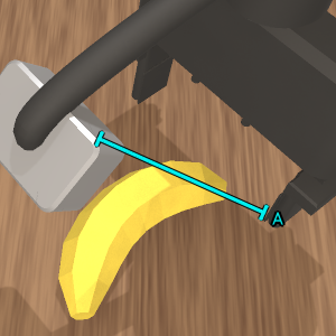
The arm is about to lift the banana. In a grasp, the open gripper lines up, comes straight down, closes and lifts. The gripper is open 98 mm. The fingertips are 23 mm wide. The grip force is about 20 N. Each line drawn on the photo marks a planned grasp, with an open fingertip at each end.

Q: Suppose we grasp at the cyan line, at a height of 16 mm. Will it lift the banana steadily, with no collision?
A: No
